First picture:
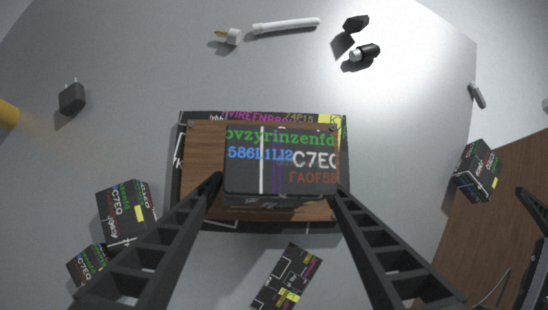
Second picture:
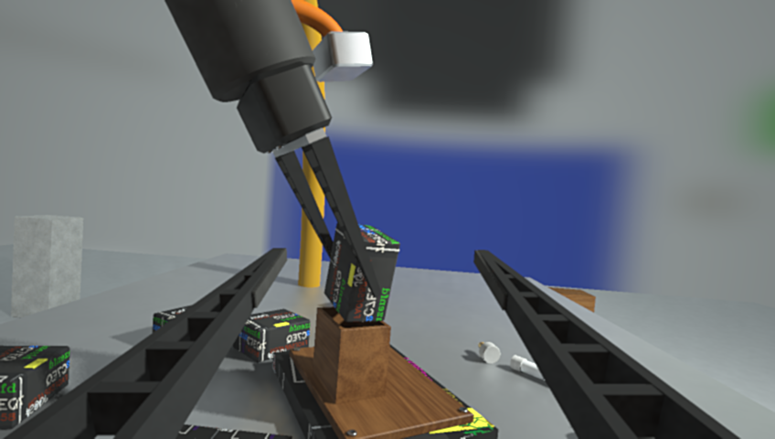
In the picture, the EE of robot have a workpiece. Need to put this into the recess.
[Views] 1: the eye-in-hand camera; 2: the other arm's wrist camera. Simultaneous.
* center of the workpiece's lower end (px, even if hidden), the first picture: (263, 183)
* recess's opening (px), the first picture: (263, 184)
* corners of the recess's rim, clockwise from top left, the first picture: (227, 160), (300, 162), (300, 208), (225, 206)
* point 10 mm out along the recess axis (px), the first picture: (263, 182)
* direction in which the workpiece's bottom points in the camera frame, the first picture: [-0.19, 0.29, 0.94]
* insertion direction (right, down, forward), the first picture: [-0.04, 0.24, 0.97]
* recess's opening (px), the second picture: (351, 316)
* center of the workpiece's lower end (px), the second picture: (352, 306)
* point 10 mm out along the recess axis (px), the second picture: (352, 303)
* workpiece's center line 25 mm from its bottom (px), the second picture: (358, 276)
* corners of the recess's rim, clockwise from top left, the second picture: (321, 307), (358, 306), (386, 325), (343, 328)
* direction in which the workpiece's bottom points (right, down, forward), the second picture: [-0.19, 0.97, 0.16]
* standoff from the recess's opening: 7.5 mm
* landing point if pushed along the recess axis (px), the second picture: (352, 316)
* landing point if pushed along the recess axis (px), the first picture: (263, 184)

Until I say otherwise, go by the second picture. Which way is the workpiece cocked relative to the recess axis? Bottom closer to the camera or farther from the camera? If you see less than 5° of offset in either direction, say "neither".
farther

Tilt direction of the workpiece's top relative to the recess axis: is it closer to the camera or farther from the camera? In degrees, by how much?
7° closer

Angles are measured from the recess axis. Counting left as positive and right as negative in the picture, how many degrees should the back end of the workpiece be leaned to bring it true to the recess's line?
6°

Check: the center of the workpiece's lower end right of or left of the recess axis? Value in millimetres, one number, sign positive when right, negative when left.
0.0
